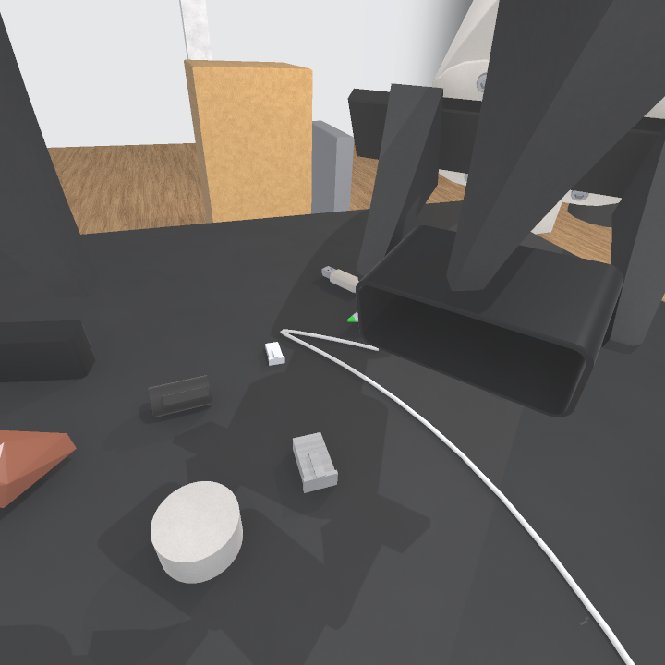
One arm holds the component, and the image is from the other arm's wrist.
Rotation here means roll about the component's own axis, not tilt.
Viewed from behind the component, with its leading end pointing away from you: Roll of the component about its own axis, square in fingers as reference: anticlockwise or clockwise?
clockwise
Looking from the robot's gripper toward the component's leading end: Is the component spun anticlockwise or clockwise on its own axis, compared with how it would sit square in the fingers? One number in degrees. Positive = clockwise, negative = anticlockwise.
6
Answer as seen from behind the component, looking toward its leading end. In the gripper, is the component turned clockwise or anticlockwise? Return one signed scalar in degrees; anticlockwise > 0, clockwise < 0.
-6
